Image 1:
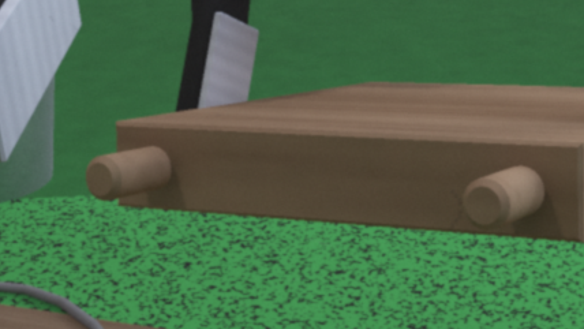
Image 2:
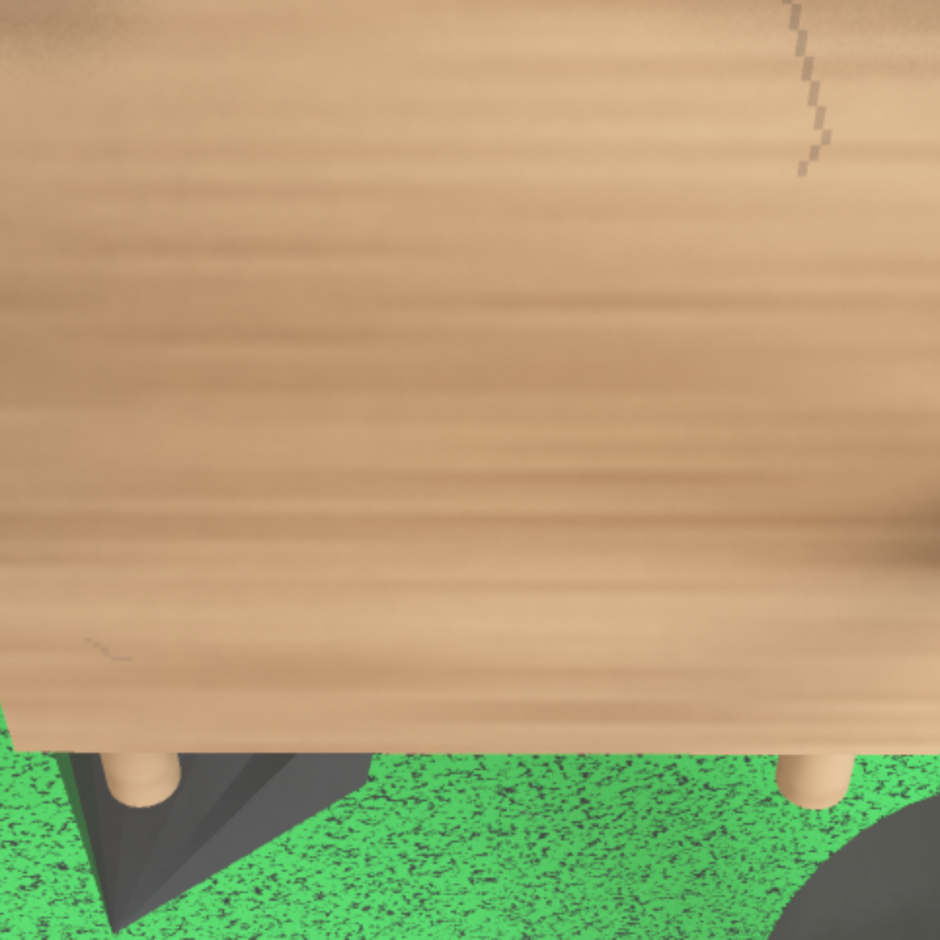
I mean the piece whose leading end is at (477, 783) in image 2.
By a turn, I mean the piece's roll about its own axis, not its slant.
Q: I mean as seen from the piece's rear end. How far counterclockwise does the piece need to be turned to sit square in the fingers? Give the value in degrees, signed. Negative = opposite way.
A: 0
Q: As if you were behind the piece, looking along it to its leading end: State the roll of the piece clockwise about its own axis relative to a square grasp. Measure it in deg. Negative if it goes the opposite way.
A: 0
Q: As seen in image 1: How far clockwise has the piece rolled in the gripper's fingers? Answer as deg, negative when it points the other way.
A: 0
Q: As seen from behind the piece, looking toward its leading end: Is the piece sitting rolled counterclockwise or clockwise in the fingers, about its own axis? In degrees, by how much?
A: 0°
